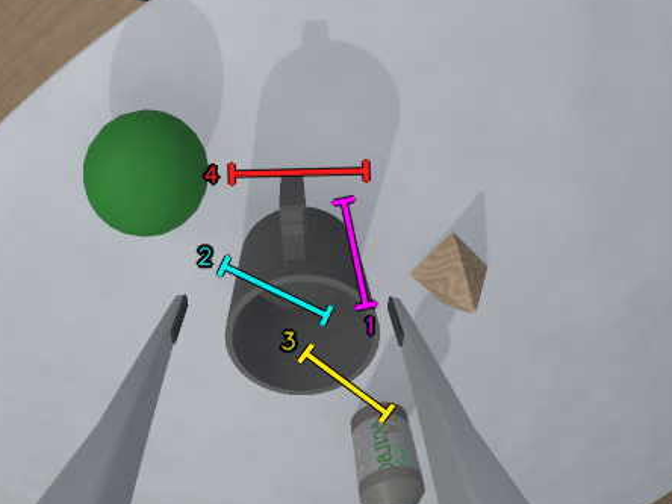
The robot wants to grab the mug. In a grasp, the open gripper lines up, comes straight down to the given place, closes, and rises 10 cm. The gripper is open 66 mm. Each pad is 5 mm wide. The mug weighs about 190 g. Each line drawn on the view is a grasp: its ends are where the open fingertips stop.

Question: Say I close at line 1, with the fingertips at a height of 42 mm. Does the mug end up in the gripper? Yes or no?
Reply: No
